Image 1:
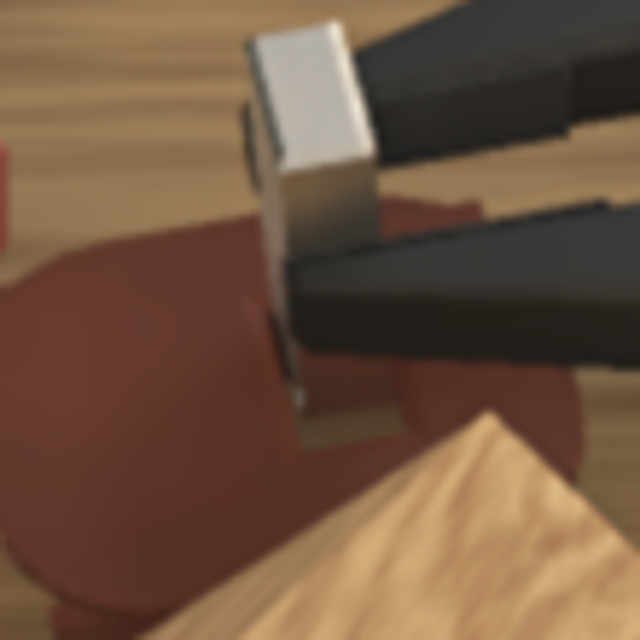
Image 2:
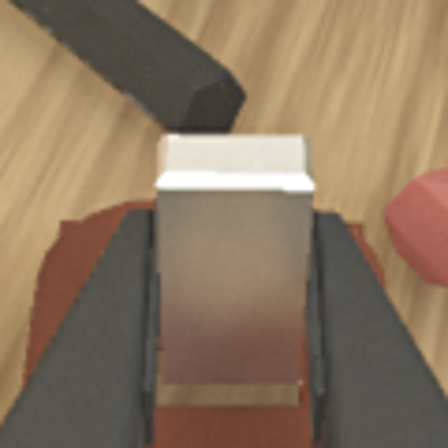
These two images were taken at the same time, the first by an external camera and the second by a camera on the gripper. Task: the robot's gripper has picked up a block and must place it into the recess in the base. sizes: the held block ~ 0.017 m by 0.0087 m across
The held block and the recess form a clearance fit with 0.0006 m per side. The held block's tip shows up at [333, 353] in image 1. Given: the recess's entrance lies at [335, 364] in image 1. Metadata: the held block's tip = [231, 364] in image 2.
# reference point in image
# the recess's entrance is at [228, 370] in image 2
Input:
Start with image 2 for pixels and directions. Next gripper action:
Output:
It's lined up and straight, so slide it straight in.
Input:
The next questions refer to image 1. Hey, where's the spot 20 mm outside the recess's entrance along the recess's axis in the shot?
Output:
[321, 214]
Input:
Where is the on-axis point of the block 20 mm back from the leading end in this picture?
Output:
[318, 201]
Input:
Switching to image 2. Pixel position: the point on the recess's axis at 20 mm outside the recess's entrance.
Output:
[229, 256]
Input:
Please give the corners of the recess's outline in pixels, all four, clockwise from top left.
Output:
[158, 342], [297, 343], [300, 400], [155, 399]
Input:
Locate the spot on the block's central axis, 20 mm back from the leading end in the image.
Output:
[233, 248]
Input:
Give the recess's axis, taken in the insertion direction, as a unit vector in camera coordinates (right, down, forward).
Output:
[-0.03, 0.71, 0.70]
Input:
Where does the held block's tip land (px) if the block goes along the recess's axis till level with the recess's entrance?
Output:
[231, 370]
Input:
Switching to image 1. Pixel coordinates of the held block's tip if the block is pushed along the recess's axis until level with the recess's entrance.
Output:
[334, 362]
